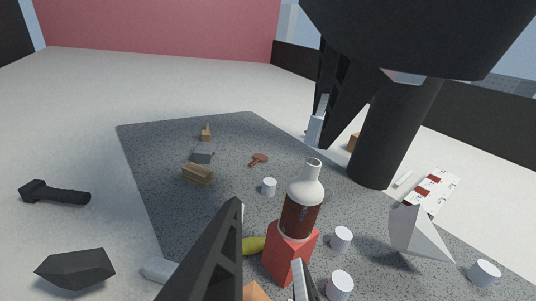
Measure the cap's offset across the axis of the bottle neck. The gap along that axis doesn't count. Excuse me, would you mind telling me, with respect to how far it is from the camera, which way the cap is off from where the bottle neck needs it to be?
Too far from the camera
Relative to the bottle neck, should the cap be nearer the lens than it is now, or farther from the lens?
Nearer
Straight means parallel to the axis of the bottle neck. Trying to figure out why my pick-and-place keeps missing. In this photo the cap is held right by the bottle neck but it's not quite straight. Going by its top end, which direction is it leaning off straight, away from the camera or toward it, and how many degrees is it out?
Away from the camera, 12°
